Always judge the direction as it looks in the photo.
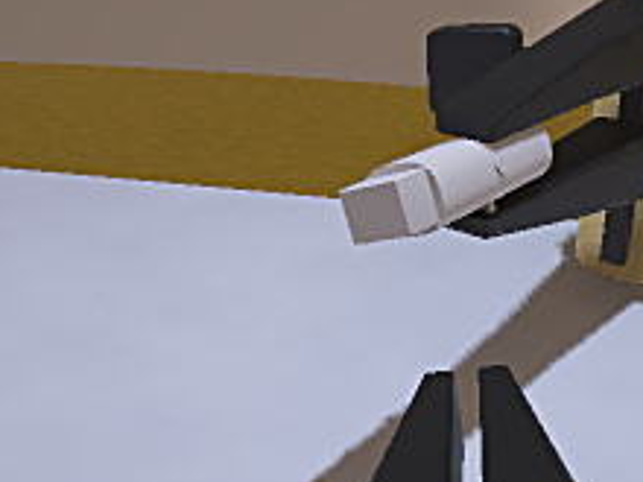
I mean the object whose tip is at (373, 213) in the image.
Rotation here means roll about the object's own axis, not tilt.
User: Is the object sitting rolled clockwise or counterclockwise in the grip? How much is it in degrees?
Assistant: Counterclockwise, 22 degrees
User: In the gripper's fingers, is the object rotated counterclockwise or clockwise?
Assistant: Counterclockwise
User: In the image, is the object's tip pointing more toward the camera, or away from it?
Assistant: Toward
